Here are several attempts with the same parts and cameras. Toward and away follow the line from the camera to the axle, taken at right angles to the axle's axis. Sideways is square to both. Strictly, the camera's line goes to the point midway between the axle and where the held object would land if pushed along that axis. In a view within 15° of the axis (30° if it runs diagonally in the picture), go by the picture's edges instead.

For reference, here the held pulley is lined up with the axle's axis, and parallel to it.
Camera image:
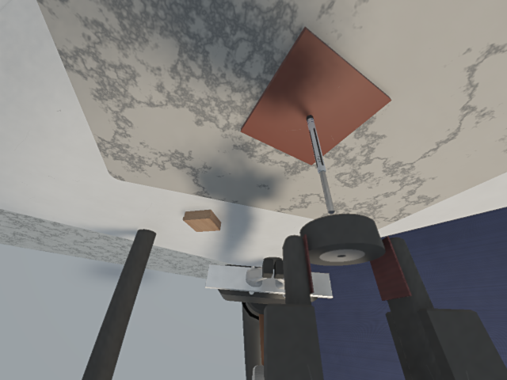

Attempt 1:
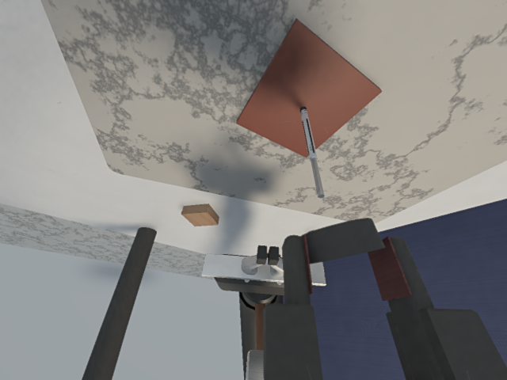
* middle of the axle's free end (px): (321, 196)

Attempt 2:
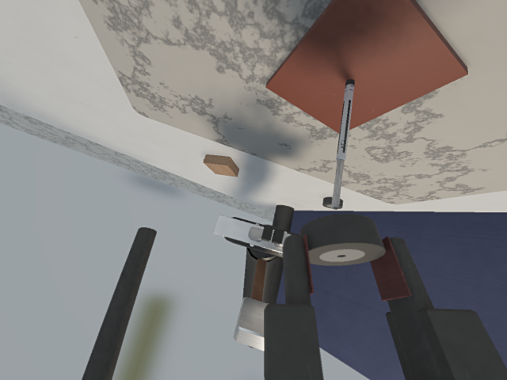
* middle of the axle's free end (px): (334, 208)

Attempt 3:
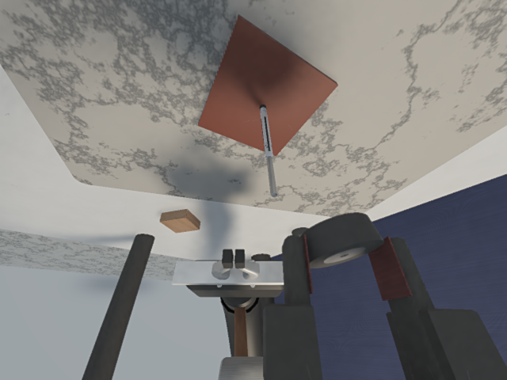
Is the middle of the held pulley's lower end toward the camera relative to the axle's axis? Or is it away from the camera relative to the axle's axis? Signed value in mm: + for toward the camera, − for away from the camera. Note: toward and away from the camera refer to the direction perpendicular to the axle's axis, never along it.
-14.7
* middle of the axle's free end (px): (274, 195)

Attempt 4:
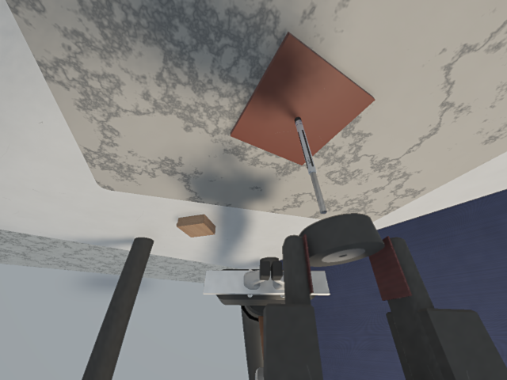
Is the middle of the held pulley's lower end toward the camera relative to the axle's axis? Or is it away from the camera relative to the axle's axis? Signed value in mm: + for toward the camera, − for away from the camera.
1.7
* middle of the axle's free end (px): (323, 213)

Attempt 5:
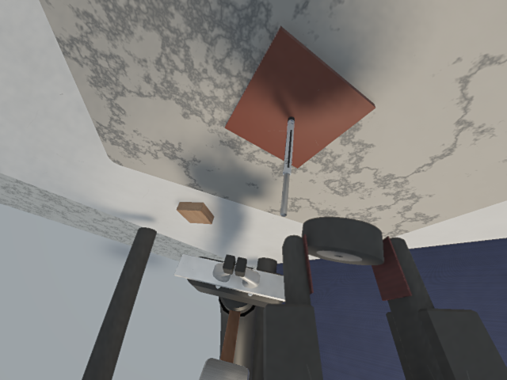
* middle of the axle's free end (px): (283, 215)

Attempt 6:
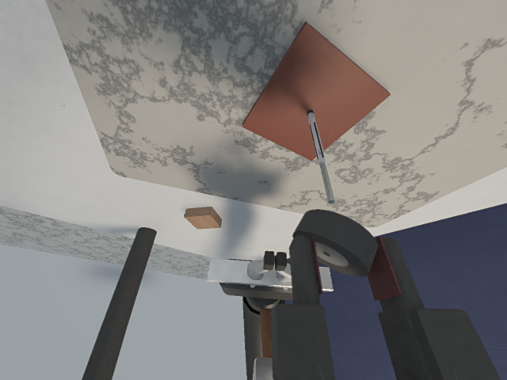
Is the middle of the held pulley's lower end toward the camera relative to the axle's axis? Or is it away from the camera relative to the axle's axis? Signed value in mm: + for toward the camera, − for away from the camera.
-0.7
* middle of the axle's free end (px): (331, 202)

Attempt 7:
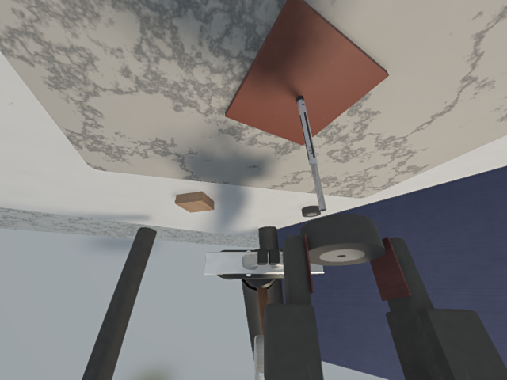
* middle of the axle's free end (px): (323, 210)
